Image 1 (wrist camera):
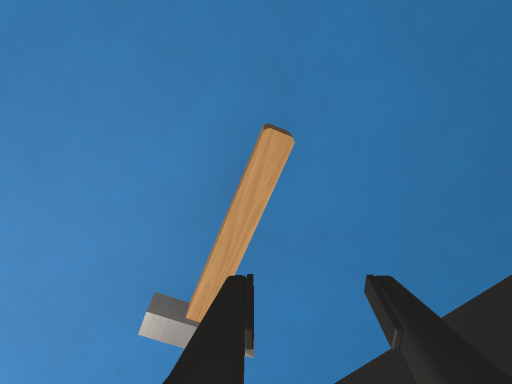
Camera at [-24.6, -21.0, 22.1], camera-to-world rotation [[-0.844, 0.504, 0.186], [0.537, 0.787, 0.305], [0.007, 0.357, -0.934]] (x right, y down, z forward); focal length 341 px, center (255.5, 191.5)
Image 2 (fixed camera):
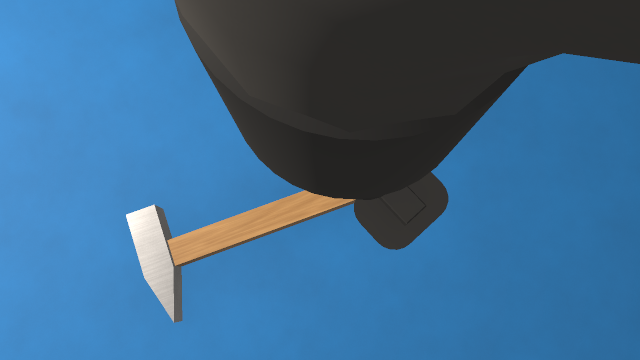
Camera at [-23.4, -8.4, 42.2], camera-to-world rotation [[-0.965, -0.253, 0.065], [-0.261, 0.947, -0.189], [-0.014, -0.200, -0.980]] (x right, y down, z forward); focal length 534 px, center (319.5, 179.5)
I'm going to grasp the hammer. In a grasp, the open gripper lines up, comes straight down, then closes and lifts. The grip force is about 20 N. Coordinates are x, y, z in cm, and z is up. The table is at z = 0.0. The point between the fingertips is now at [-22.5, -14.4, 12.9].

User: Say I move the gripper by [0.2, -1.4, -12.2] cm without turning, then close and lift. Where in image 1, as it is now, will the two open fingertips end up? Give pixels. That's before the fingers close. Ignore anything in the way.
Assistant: [238, 154] and [294, 154]

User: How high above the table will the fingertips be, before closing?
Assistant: 0.7 cm

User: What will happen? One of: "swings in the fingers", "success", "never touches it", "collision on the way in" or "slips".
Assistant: swings in the fingers
